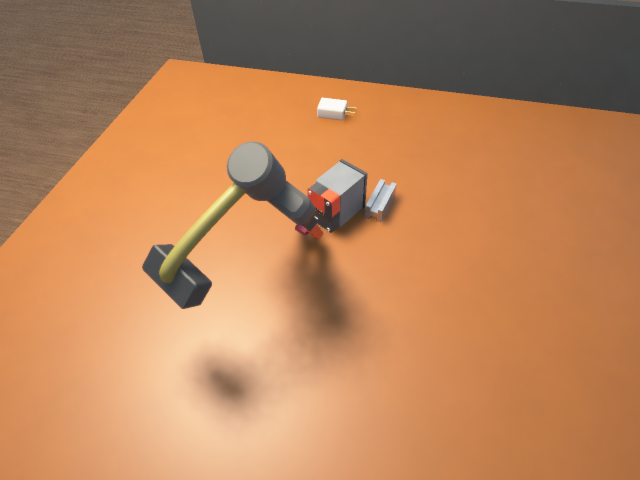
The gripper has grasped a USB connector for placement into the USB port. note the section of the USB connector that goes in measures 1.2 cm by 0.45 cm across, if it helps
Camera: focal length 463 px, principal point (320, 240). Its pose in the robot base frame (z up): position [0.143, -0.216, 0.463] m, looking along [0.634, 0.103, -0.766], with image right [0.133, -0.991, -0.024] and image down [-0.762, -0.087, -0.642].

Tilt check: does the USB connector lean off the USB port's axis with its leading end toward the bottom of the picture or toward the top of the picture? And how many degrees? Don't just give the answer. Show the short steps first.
Leading end at (314, 216)
30 mm back along its center line: (299, 231)
If it were straight, that would be at (298, 230)
The difference has a component of 1.8 px toward the bottom of the picture
At about 0.8 px/mm, that's 1.8 / 0.8 = 2.2 mm
Its tail end leans asin(2.2 / 30) = 4° that way, so its leading end points toward the top of the picture
Answer: up, 4°

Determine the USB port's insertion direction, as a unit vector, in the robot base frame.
[0.83, -0.56, 0.00]

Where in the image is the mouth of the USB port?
(319, 211)

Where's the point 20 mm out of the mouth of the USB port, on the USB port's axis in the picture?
(308, 220)

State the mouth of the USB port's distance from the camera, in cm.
59.7 cm

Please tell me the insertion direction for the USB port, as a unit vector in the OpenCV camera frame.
[0.67, -0.58, 0.47]

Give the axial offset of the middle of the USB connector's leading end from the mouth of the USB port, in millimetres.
9.6 mm

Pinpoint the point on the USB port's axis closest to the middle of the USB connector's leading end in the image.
(314, 215)

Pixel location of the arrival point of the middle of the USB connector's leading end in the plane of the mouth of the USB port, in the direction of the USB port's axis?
(319, 212)
